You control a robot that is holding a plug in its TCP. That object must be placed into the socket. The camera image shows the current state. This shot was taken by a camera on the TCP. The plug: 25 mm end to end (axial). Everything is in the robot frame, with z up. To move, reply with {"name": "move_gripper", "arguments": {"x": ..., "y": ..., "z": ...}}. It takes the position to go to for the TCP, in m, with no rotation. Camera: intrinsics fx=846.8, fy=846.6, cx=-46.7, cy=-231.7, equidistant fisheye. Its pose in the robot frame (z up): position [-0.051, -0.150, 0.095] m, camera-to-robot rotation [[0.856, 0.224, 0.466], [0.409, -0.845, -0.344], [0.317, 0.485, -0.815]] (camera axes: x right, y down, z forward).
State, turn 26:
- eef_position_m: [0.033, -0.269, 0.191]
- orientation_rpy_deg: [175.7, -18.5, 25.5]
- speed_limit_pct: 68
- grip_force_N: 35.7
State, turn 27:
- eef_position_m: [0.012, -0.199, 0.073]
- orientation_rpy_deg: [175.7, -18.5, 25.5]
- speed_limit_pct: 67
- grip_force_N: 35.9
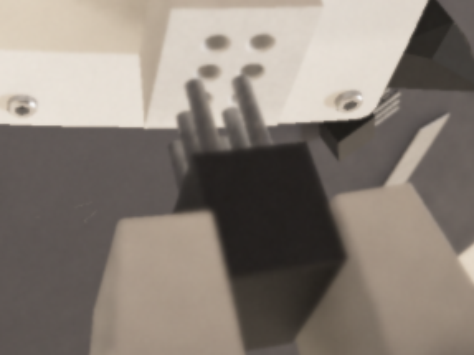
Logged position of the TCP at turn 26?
[0.033, -0.269, 0.191]
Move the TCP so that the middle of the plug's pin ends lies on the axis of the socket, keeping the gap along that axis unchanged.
{"name": "move_gripper", "arguments": {"x": 0.015, "y": -0.198, "z": 0.074}}
